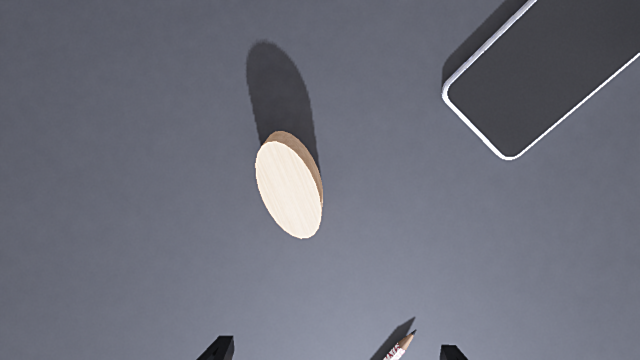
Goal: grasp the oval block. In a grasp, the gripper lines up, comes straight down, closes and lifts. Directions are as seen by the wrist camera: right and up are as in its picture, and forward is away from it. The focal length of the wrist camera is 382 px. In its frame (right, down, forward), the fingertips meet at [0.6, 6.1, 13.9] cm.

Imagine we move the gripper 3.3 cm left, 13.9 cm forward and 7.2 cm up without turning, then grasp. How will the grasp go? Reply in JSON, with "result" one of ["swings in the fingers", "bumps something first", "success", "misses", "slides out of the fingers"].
{"result": "success"}
